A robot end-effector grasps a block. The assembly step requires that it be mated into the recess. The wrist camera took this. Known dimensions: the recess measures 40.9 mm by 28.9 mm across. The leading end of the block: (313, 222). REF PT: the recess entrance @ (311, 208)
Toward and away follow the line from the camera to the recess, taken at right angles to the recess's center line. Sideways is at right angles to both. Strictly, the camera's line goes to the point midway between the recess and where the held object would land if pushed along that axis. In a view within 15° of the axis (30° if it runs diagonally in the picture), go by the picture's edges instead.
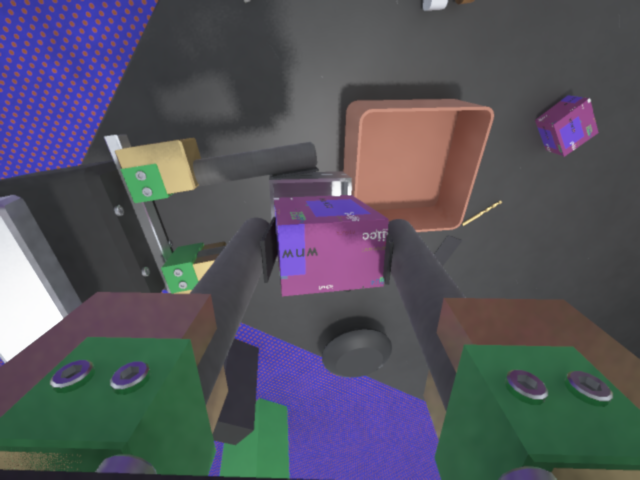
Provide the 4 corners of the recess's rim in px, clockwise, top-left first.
(272, 183), (348, 181), (346, 230), (275, 234)

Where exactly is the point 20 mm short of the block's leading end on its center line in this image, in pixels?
(321, 234)

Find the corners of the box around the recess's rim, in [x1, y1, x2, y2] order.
[272, 181, 348, 234]

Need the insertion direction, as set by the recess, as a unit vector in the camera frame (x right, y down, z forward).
[-0.15, -0.37, 0.92]

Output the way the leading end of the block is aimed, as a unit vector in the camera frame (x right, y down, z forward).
[-0.18, -0.33, 0.93]

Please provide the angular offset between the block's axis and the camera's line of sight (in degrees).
18

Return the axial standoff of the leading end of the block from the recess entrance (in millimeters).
16

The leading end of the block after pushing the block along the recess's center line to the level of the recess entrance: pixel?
(310, 213)

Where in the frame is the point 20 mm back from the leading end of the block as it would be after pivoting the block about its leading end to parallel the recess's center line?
(319, 236)

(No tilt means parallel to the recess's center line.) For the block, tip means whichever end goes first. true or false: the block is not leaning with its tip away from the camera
false

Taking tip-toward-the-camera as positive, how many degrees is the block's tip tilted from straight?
-2 degrees

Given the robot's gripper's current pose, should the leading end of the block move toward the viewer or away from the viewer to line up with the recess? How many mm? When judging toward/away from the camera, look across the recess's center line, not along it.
2 mm toward

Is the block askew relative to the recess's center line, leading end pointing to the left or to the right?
left

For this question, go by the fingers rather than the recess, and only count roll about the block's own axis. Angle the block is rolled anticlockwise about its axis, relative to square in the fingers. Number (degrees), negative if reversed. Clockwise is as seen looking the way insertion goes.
1
